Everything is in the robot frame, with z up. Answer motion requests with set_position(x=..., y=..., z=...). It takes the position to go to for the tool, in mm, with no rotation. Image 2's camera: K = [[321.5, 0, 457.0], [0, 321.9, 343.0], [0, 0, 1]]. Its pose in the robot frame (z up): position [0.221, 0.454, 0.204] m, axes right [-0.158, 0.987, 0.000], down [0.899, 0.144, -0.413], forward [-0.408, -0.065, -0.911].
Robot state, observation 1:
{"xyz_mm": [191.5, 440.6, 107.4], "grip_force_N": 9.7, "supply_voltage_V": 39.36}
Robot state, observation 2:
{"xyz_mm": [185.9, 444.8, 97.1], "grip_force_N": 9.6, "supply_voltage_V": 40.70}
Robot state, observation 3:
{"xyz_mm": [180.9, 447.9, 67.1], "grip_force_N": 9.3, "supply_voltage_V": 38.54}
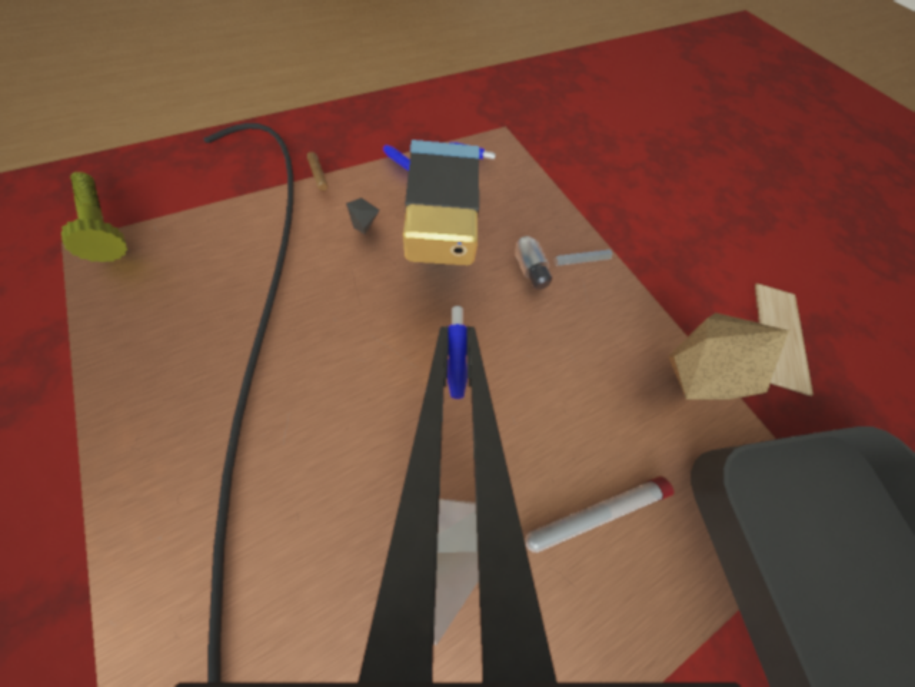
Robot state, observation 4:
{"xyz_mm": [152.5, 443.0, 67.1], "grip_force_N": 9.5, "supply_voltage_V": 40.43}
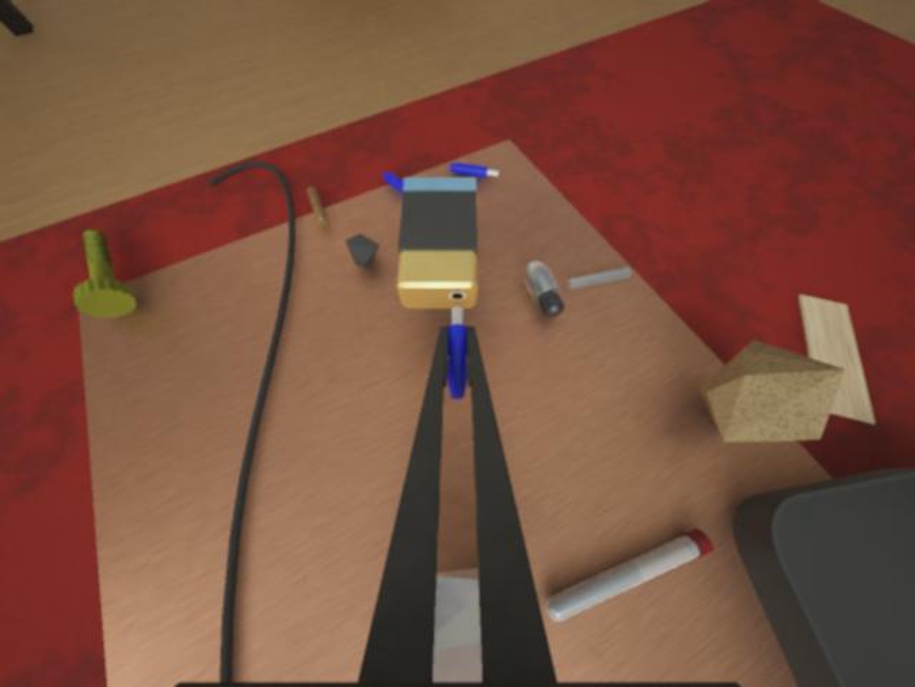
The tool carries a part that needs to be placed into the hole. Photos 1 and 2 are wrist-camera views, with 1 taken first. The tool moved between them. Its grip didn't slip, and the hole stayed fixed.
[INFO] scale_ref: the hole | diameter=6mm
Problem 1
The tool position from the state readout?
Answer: [152.5, 443.0, 67.1]
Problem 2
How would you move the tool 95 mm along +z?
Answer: set_position(x=152.5, y=443.0, z=162.1)
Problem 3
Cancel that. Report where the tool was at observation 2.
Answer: [185.9, 444.8, 97.1]
